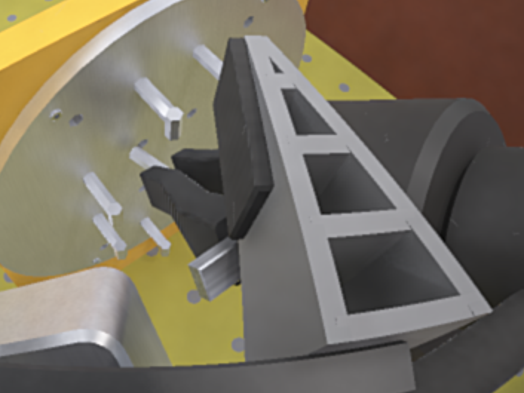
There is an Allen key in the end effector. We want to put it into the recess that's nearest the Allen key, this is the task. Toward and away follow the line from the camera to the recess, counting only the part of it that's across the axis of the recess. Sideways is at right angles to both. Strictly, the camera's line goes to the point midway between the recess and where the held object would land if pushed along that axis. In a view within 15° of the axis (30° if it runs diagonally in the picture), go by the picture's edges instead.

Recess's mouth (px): [142, 144]
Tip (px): [133, 151]
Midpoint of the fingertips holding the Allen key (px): [169, 177]
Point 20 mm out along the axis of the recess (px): [167, 173]
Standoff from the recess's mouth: 2.7 mm
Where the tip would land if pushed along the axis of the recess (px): [129, 147]

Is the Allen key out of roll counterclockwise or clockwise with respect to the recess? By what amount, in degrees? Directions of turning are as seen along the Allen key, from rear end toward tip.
Can't tell exactly from this view: somewhere between 53 degrees clockwise and 5 degrees clockwise. A closer look or another angle would help.

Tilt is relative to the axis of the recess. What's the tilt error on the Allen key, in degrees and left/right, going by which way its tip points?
14° left

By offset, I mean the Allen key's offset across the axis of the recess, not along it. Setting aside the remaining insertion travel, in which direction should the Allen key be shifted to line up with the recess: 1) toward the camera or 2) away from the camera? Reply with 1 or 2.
2

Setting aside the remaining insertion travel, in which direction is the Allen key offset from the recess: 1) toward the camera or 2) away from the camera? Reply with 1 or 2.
1
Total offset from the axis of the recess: 7.8 mm
